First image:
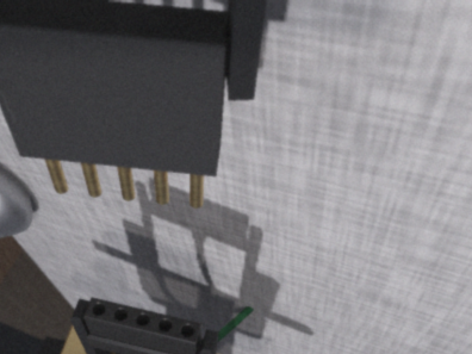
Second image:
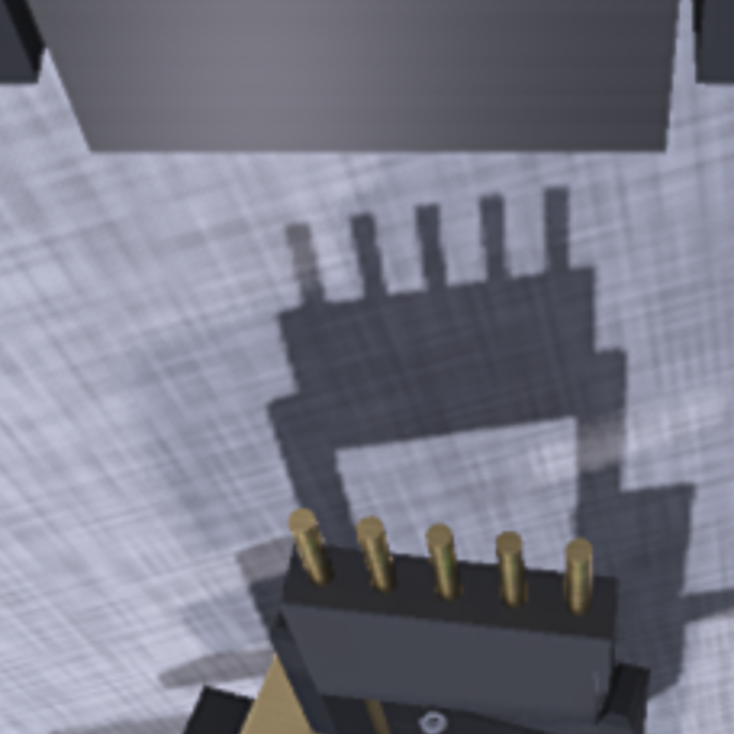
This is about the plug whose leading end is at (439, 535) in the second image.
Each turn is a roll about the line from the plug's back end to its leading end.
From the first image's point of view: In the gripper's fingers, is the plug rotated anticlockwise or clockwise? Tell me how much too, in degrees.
clockwise, 9°

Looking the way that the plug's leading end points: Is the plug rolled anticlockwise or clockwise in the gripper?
clockwise
